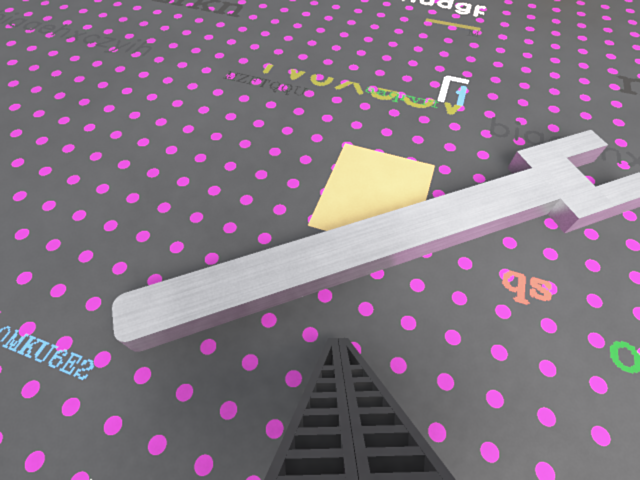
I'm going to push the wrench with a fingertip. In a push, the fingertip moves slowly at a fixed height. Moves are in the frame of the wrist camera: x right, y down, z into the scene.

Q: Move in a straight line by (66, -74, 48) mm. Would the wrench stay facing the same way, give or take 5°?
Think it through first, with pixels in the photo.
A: The push goes from (337, 347) to (459, 179).
In the photo, it goes mostly up.
The center of mass is at (424, 228).
The push's line passes through the center of mass.
Pushing up, through the center of mass, slides it with almost no turn.
Answer: Yes.
